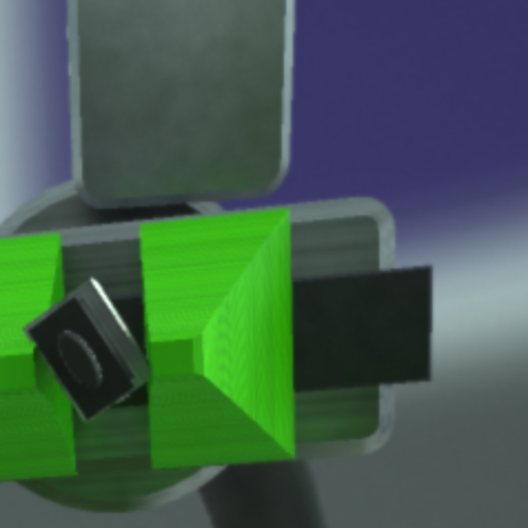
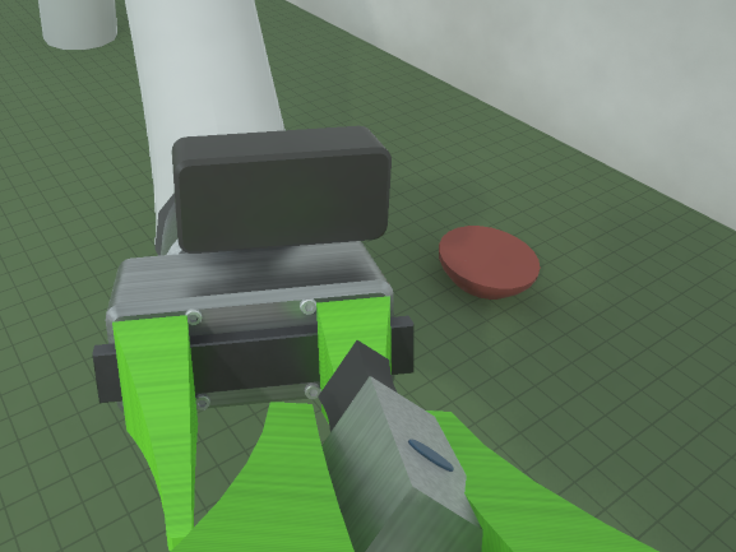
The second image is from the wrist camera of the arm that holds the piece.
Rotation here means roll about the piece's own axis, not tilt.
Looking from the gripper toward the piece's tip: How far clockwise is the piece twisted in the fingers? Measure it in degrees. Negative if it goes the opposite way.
30

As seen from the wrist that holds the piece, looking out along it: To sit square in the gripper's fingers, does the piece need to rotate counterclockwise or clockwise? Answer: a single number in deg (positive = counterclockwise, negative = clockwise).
30

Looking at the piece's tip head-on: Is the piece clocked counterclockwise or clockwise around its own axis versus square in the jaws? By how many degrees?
30° counterclockwise

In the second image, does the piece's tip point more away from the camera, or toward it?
Away
